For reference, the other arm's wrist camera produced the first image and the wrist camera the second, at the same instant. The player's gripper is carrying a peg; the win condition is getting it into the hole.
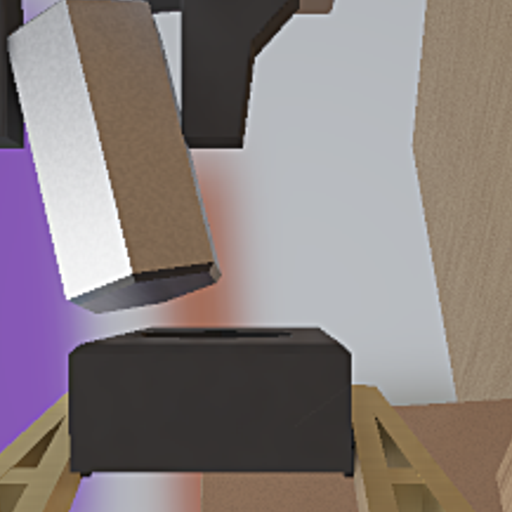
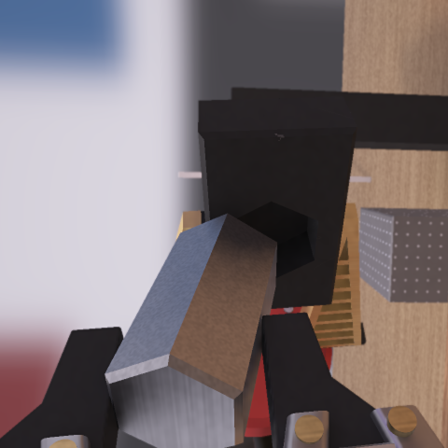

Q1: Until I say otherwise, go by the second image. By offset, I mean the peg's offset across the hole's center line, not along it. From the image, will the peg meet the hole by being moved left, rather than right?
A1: No
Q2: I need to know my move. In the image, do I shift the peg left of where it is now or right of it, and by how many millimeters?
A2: Right of it, 10.3 mm
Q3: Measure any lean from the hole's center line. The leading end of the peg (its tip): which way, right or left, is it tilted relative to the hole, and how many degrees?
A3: Right, 13.8°
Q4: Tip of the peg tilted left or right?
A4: Right
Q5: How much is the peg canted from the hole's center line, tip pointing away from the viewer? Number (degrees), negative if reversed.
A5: 8.9
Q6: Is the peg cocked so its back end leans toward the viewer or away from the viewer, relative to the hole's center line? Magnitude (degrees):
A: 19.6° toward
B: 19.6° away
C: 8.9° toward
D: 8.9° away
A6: C
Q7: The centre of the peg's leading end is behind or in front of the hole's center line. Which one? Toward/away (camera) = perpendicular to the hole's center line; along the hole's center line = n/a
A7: In front
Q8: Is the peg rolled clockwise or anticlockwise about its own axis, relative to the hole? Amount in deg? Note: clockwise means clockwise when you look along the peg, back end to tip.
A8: 0.0°
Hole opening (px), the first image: [215, 334]
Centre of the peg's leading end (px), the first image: [150, 294]
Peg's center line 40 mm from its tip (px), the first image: [92, 59]
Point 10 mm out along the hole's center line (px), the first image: [214, 270]
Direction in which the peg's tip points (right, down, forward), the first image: [0.25, 0.96, -0.09]
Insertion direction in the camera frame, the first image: [0.00, 1.00, 0.04]
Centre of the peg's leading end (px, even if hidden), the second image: [229, 257]
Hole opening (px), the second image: [270, 244]
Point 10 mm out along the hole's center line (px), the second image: [274, 272]
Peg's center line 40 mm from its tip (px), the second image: [181, 392]
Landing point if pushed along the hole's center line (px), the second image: [228, 240]
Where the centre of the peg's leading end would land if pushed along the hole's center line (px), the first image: [150, 333]
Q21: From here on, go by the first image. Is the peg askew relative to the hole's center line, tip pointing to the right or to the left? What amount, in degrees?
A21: Right, 13.4°
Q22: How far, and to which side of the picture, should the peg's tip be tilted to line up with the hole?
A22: 13.4° to the left
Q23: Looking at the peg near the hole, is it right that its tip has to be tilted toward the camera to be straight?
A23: No
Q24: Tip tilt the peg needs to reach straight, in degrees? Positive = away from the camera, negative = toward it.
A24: +9.5°
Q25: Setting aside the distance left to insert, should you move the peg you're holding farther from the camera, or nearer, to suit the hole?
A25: Nearer
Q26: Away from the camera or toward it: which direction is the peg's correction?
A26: Toward the camera.
